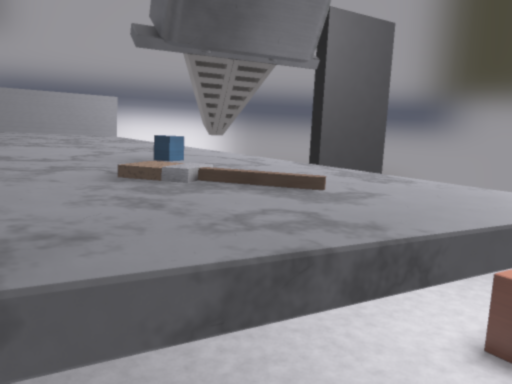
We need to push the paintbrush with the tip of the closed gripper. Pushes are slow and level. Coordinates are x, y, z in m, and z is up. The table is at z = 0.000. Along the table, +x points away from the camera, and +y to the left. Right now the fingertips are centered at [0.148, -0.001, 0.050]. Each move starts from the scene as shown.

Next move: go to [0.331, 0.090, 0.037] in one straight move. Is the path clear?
Yes

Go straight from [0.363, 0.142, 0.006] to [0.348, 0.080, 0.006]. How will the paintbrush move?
It slides along with almost no turn.

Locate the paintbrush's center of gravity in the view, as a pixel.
[199, 173]

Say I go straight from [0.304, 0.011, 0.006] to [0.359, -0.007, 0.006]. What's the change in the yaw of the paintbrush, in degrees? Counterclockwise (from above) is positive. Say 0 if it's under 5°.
30

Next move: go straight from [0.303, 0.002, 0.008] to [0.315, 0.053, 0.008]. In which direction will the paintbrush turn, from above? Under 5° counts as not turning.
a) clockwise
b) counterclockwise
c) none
a

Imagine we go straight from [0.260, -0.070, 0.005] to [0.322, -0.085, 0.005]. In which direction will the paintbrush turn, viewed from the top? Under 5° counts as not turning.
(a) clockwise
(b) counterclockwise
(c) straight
b

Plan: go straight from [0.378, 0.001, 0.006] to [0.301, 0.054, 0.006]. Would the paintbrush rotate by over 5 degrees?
Yes.

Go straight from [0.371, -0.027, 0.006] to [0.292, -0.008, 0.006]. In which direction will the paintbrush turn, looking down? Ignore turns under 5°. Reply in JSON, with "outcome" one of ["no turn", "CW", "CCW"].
{"outcome": "CW"}

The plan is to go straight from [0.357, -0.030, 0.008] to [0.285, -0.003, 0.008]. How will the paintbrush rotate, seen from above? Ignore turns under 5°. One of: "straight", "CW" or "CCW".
CW

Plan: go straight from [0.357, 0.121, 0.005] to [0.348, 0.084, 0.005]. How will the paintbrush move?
It slides along with almost no turn.

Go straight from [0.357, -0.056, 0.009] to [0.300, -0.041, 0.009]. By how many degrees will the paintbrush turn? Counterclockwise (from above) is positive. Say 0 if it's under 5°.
-18

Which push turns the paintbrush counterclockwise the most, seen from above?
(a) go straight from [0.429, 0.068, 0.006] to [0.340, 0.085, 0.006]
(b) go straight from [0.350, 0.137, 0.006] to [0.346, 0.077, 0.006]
(a)

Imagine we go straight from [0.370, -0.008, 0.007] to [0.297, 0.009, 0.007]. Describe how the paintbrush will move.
It slides, and turns clockwise by about 35° (seen from above).
